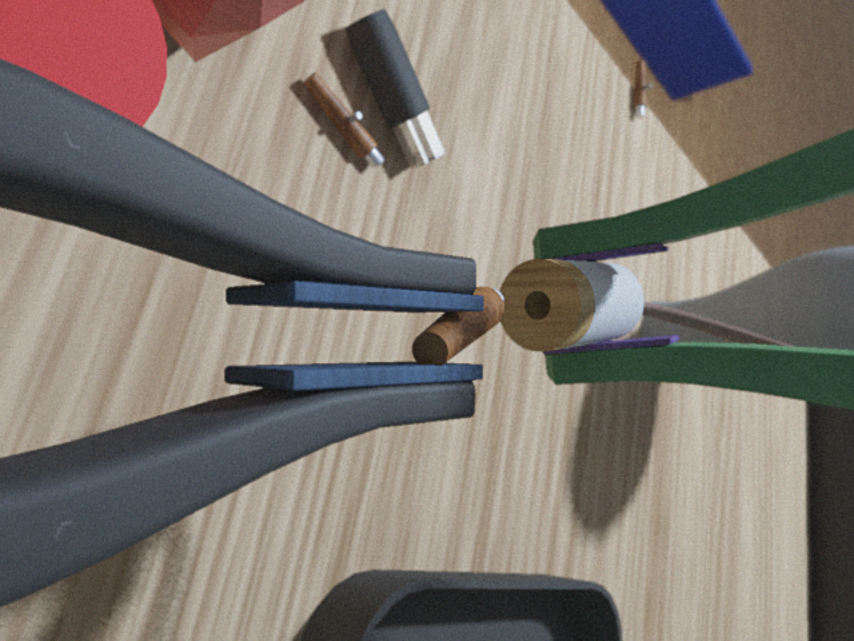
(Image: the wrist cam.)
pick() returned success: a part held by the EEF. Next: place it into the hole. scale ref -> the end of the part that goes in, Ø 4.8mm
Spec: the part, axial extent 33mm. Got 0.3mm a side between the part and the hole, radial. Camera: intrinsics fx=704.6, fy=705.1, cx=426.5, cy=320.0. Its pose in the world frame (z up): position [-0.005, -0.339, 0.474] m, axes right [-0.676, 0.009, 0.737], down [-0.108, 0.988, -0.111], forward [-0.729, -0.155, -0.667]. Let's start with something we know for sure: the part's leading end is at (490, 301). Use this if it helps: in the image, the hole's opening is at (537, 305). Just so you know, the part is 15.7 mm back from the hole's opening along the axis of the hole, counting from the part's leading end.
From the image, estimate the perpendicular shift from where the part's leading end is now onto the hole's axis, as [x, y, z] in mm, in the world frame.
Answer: [-0.2, 1.1, 0.3]

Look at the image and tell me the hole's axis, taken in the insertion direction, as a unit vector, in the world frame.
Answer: [-0.98, -0.16, -0.08]

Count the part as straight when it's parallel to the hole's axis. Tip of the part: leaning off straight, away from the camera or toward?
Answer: Away

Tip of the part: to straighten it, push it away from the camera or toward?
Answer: Toward

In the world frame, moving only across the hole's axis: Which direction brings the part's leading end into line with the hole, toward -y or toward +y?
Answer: +y

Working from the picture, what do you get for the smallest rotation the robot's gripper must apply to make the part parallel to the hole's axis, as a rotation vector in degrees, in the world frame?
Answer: [-2, 17, -12]

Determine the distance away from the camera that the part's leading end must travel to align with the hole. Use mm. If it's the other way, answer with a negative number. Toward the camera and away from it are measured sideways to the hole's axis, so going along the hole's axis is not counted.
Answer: -0.4

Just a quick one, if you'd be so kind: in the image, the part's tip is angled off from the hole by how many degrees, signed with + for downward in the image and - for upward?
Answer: -10.1°

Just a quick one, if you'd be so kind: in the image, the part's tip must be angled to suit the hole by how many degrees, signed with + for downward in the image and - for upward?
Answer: +10.1°

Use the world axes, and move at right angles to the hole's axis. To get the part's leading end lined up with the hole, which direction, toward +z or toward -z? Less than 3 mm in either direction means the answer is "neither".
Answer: neither

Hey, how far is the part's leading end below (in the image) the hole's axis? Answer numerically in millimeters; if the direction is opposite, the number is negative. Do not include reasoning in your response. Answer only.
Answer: -1.0
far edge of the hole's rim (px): (524, 305)
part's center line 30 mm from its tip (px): (437, 344)
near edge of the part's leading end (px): (504, 300)
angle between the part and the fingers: 28.8 degrees
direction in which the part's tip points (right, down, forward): [0.31, -0.21, 0.93]
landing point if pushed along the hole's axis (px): (535, 299)
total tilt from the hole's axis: 20.7 degrees
